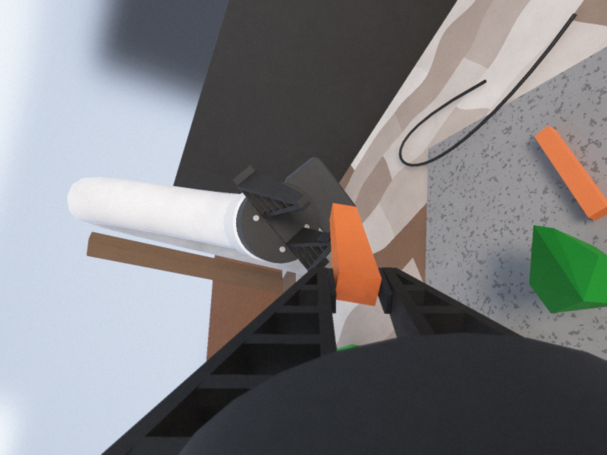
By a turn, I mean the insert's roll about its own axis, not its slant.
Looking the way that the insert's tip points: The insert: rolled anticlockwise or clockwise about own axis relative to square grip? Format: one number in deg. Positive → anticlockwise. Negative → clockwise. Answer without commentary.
-9.3
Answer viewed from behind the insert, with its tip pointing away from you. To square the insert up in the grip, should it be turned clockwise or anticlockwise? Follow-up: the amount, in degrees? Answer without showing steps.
anticlockwise, 9.3°
